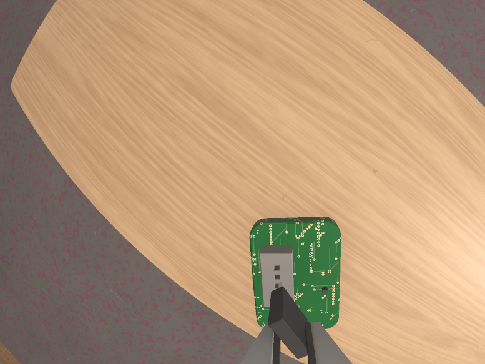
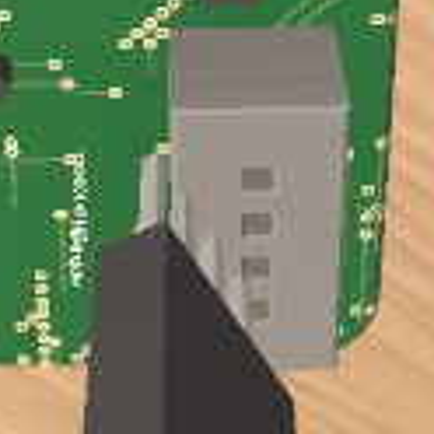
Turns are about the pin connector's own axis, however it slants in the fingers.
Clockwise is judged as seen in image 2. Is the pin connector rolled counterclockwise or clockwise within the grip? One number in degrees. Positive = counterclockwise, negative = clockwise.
29
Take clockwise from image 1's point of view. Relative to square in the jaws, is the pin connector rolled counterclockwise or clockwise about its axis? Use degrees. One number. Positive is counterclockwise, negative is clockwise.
29
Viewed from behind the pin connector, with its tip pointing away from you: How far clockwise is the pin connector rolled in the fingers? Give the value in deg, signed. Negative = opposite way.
-29
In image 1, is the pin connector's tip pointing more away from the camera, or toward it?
away
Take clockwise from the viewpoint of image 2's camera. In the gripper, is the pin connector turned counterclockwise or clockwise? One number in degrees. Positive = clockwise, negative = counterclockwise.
-29
